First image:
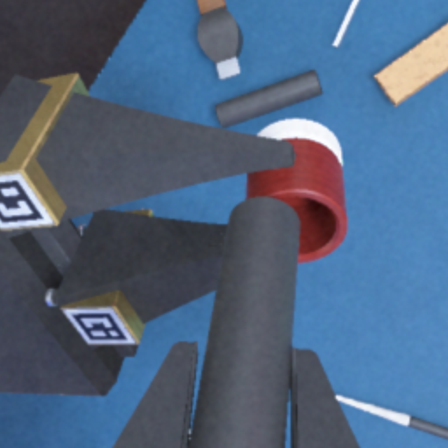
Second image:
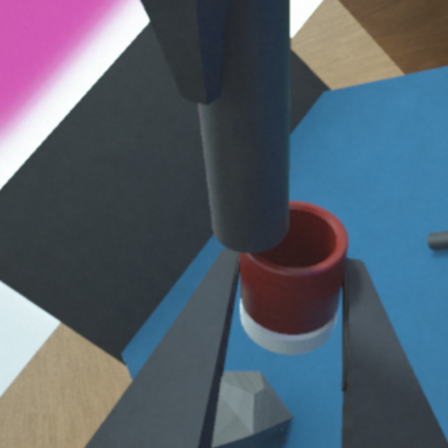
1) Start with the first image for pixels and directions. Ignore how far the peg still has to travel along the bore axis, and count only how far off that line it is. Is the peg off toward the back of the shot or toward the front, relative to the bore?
Toward the front

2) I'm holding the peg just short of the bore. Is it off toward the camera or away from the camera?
It's off toward the camera.

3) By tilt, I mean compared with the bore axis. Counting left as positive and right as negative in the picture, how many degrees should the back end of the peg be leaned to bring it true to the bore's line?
-4°

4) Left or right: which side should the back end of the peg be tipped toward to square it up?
Right

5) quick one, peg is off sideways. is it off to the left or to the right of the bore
to the left

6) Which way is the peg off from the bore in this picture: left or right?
left
